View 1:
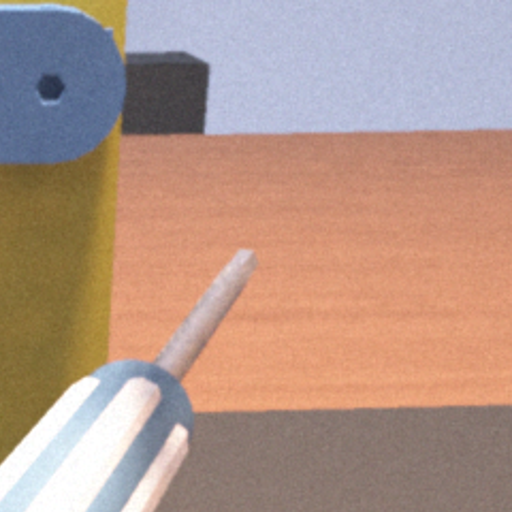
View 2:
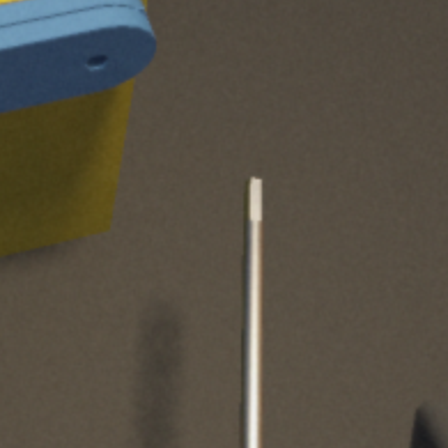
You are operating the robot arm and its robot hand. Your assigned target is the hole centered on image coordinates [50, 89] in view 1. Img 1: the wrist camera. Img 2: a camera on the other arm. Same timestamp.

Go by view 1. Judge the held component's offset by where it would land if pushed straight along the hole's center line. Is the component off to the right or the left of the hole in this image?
The right

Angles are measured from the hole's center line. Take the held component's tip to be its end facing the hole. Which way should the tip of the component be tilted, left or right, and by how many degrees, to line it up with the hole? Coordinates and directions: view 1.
Left, 21 degrees

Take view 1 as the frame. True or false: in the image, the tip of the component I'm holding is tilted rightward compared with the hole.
True

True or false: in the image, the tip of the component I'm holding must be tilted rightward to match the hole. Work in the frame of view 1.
False

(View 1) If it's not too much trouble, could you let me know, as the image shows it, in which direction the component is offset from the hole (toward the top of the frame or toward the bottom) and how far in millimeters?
Toward the bottom of the frame, 22.7 mm
